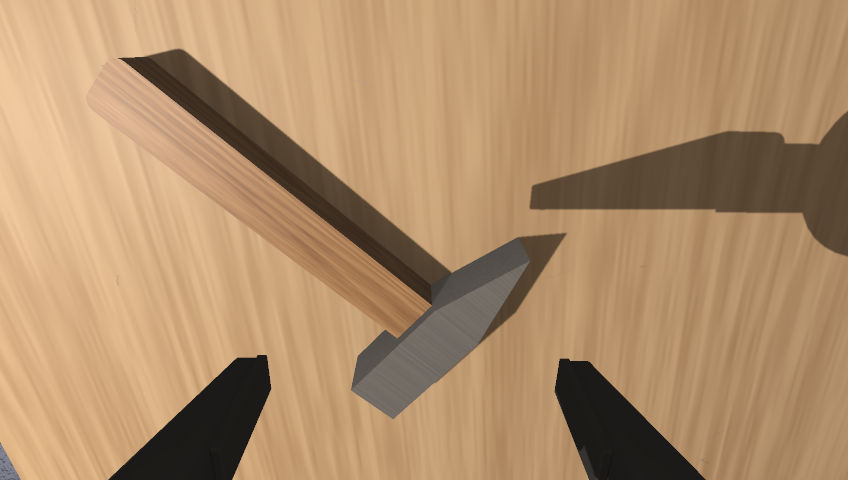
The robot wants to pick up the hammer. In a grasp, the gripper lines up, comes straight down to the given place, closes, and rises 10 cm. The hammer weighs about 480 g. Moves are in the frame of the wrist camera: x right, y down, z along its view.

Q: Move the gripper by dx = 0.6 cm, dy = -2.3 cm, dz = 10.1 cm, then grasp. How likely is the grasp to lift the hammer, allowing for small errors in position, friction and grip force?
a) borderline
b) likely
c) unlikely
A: c

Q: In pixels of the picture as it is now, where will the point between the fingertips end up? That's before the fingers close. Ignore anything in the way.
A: [432, 262]

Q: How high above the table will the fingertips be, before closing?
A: 0.7 cm
